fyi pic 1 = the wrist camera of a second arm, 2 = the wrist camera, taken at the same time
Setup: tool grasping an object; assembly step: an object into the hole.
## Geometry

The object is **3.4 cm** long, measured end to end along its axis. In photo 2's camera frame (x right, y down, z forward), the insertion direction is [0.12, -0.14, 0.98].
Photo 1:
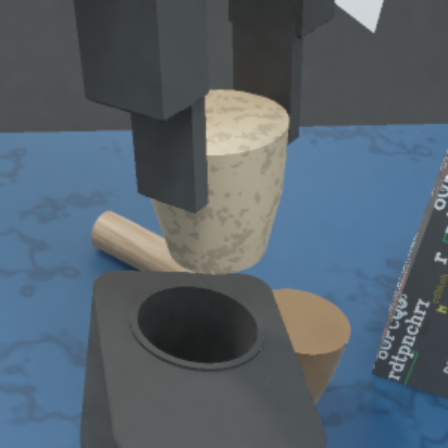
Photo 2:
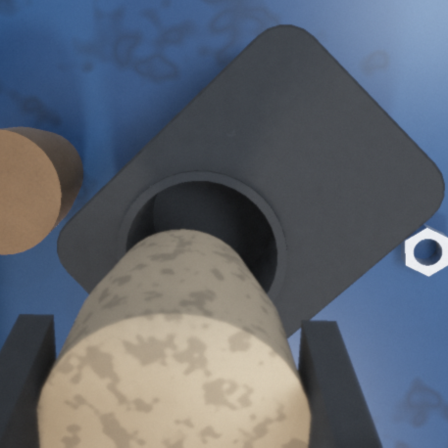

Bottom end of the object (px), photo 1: (217, 246)
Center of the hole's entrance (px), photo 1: (198, 323)
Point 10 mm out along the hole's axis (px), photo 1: (203, 293)
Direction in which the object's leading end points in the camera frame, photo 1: [0.03, 0.75, 0.66]
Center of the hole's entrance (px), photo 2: (200, 255)
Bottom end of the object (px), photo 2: (182, 293)
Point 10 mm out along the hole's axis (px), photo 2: (195, 270)
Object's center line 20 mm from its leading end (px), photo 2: (177, 364)
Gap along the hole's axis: 25 mm
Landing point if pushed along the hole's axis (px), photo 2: (197, 251)
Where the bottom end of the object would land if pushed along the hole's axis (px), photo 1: (202, 323)
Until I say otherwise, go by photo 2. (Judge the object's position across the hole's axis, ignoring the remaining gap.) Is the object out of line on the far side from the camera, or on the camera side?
On the camera side, 1 mm.
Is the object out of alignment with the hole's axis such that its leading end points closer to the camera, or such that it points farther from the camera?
Closer
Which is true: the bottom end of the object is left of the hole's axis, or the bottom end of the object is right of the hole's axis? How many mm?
1 mm left
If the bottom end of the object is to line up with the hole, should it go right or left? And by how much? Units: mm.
1 mm right
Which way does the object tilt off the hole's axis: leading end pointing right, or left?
Left
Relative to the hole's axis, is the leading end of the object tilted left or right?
Left
